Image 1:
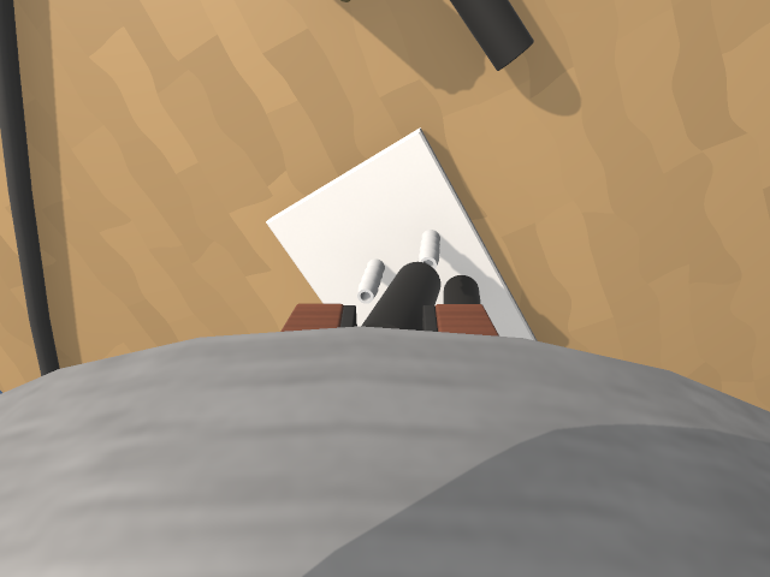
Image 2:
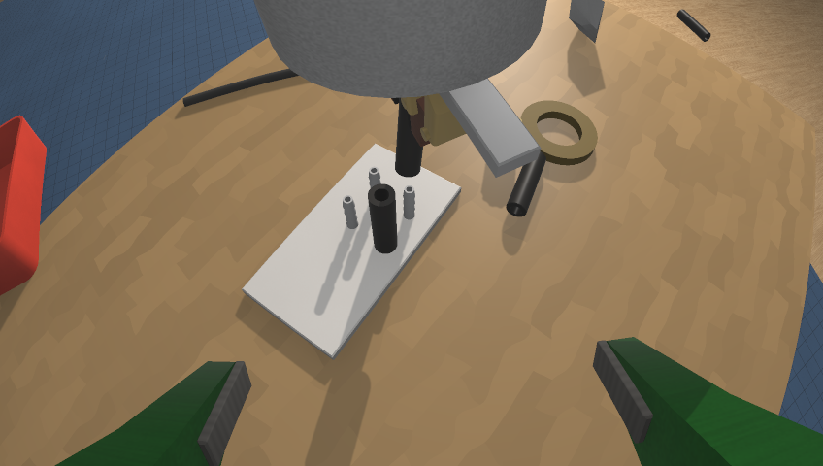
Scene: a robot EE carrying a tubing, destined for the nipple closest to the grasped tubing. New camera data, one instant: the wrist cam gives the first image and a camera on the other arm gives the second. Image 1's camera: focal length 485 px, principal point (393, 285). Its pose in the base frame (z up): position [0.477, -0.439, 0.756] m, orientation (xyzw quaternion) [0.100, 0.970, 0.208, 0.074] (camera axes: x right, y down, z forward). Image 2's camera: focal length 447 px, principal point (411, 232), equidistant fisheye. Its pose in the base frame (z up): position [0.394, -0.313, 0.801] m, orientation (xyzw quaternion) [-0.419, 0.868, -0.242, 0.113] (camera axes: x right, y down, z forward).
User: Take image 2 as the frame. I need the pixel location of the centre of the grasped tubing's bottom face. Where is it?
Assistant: (407, 168)
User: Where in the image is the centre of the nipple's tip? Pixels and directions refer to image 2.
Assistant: (409, 189)
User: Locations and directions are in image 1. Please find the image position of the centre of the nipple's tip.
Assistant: (428, 264)
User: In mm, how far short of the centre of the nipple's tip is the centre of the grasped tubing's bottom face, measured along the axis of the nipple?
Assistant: 12.8 mm
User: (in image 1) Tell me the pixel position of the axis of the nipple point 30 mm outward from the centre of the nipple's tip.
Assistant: (422, 317)
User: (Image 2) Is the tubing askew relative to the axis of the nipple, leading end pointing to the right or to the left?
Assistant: left
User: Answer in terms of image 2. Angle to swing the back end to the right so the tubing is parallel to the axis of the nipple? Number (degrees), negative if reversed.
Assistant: -3.9
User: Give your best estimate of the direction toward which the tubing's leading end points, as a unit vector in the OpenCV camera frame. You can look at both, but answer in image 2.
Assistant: [-0.07, 0.63, 0.77]
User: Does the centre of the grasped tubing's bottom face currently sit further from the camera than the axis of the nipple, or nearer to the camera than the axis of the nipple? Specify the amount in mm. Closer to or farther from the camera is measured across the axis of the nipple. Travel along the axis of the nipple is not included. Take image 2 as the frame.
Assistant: 1.9 mm further
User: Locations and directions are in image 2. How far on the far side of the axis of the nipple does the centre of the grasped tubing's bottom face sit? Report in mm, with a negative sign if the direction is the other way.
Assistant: 1.9
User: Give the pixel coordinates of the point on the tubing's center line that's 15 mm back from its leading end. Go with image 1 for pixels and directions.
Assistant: (407, 303)
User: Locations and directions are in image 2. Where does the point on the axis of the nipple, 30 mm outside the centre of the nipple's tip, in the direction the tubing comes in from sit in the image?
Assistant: (409, 145)
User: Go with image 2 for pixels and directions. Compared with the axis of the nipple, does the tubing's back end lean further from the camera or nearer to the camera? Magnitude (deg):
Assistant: 8.0 degrees further
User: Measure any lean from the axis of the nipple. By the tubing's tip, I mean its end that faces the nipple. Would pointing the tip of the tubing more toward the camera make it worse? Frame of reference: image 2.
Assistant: Yes
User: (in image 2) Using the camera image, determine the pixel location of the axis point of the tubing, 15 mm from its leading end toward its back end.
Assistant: (410, 142)
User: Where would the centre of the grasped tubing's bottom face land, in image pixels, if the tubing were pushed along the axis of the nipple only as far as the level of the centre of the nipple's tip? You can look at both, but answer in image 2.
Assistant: (407, 186)
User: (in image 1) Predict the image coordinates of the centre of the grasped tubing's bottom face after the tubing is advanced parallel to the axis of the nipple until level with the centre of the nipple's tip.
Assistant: (420, 264)
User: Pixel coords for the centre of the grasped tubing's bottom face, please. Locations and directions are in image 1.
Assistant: (418, 283)
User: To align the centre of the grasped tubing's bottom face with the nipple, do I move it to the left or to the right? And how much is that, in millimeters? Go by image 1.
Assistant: 2.0 mm right
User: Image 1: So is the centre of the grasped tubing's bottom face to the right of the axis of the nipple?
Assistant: no
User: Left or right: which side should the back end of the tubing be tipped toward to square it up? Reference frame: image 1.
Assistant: Right
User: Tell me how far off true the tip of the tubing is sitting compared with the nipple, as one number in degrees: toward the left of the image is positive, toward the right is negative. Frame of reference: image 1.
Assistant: -6.1°
